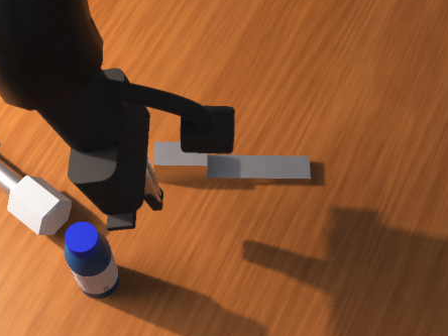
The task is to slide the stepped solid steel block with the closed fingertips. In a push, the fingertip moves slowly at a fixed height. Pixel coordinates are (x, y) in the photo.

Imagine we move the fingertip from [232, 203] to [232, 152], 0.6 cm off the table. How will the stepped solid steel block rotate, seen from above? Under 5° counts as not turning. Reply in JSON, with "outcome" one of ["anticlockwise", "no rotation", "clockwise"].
{"outcome": "anticlockwise"}
